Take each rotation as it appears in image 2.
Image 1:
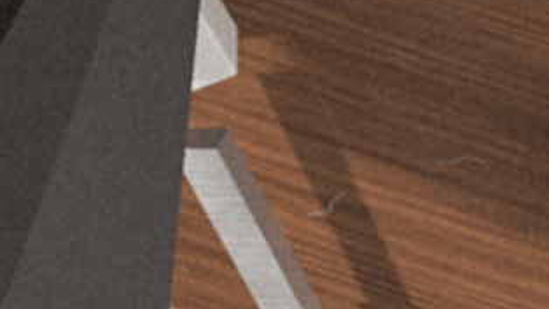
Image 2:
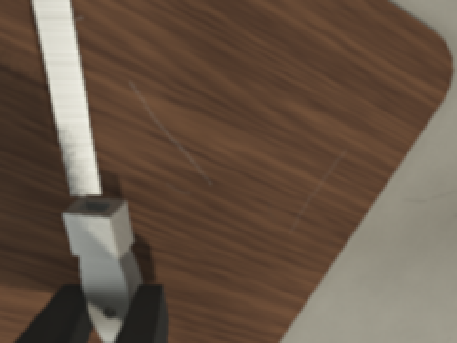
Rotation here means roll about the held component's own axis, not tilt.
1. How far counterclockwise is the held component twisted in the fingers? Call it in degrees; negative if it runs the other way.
-11
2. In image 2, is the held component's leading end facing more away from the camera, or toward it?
Toward
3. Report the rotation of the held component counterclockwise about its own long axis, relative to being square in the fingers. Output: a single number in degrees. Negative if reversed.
-11
